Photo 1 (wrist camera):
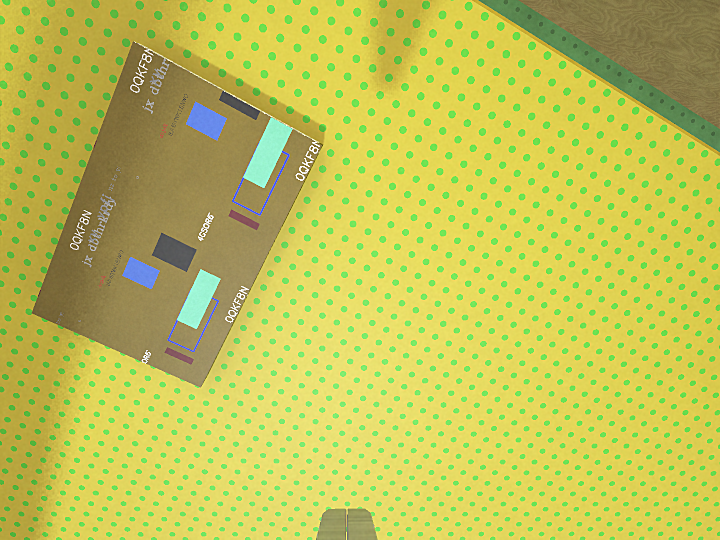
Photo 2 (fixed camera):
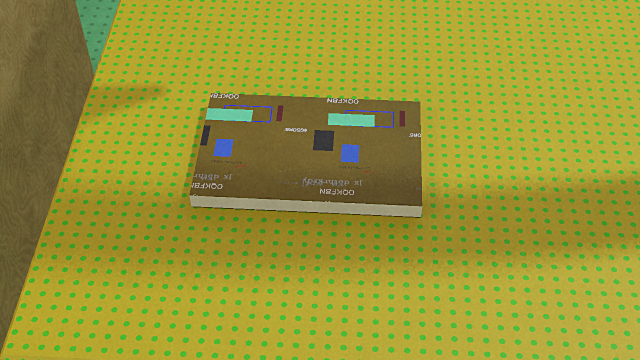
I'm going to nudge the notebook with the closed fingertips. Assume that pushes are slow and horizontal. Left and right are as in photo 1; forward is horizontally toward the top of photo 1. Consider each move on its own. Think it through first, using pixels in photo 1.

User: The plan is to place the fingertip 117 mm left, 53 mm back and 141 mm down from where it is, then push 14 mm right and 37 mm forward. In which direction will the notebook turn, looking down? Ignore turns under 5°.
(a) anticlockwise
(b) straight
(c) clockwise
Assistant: Center of mass: (174, 230)
Path: (127, 392) to (145, 327)
Looking along the push, its line passes 1 mm left of the center of mass.
That leaves almost no lever to turn it.
Answer: b

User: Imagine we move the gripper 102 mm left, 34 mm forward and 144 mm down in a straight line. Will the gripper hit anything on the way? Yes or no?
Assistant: Path of the gripper's tip: (346, 515) to (137, 228)
Height above the table: 148 mm to 5 mm
After 172 mm, a finger hits the notebook at (141, 238).
Answer: Yes

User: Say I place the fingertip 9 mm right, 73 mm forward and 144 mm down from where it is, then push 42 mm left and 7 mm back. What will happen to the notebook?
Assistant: Center of mass: (174, 230)
Path: (365, 146) to (276, 160)
Looking along the push, its line passes 24 mm right of the center of mass.
Pushing on the right turns it counterclockwise.
Answer: It slides, and turns counterclockwise by about 10° (seen from above).

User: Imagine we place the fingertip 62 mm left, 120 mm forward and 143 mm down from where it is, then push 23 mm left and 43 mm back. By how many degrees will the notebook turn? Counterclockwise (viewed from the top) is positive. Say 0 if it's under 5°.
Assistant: Center of mass: (174, 230)
Path: (201, 34) to (159, 137)
Looking along the push, its line passes 23 mm right of the center of mass.
Pushing on the right turns it counterclockwise.
Answer: 9

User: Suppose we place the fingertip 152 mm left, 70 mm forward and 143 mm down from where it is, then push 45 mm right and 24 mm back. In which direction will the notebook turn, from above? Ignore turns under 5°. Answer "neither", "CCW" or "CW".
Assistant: Center of mass: (174, 230)
Path: (16, 154) to (122, 205)
Looking along the push, its line passes 1 mm right of the center of mass.
That leaves almost no lever to turn it.
Answer: neither
